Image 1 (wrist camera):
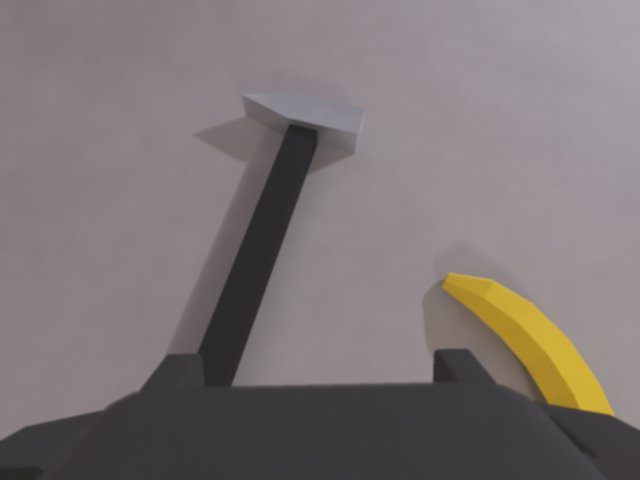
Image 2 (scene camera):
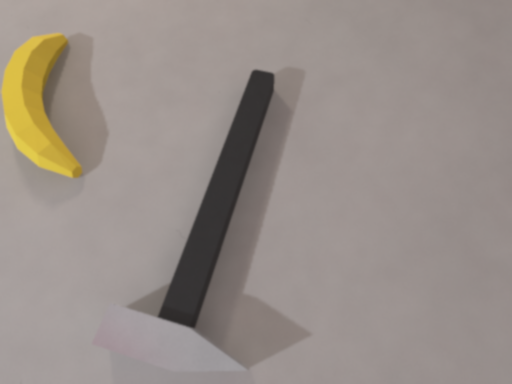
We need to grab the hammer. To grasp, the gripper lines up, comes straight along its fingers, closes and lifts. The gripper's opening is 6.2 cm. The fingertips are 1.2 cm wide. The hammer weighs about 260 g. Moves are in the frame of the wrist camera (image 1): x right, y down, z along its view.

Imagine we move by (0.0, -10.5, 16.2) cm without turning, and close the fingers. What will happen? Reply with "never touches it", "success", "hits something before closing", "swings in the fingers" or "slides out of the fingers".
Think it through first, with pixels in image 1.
Open fingertips: (272, 138) and (365, 136)
Their height above the table: 0.9 cm
Way in: clear.
The fingers overlap it by 1.3 cm from their tips.
Width at the pads: 5.2 cm
Once gripped, the pads press on it about 20° from head-on.
Weight: about 260 g
Center of mass: (305, 137)
The pads can hold that.
Answer: success

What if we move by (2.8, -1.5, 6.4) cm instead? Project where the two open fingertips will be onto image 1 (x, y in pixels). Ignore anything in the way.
(311, 291) and (456, 289)

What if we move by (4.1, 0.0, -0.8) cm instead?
(359, 388) and (604, 384)

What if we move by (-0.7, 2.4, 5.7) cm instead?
(225, 389) and (376, 386)

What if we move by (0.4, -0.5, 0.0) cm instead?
(218, 359) and (446, 354)

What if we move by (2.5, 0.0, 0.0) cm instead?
(296, 377) and (523, 373)

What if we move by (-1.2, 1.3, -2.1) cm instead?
(124, 468) and (405, 462)

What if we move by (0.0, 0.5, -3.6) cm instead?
(149, 471) and (485, 464)
